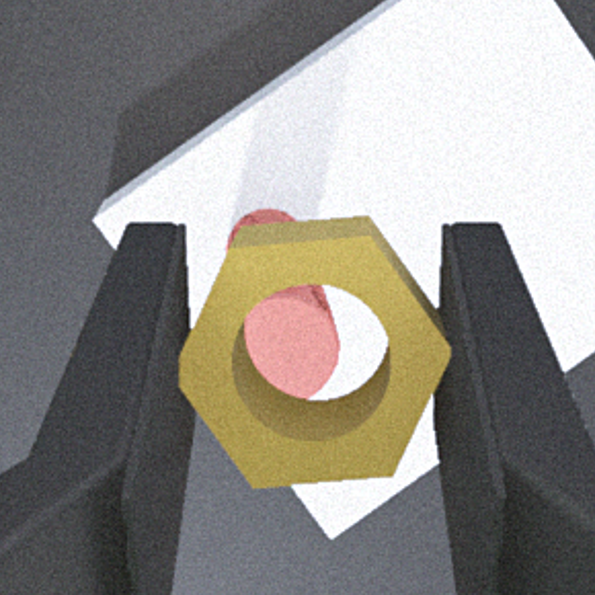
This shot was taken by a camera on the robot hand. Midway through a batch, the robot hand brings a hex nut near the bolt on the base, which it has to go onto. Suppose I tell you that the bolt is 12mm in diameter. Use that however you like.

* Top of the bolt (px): x=282, y=351
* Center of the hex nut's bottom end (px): x=316, y=328
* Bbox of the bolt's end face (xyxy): [224, 295, 339, 407]
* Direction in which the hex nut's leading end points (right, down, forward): [0.04, -0.06, 1.00]
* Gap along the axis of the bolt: 15.5 mm
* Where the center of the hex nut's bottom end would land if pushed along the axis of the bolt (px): x=305, y=284
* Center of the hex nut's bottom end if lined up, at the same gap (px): x=290, y=405
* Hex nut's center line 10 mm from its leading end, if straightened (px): x=325, y=365

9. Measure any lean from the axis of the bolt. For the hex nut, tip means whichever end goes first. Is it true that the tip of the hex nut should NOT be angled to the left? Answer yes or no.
no

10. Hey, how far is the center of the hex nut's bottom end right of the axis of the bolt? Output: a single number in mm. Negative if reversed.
3.5

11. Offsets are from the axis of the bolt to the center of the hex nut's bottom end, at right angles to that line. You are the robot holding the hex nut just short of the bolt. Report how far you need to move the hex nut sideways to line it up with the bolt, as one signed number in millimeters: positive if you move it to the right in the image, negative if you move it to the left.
-3.5 mm

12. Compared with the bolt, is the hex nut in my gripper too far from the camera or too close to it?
It's too close to the camera.
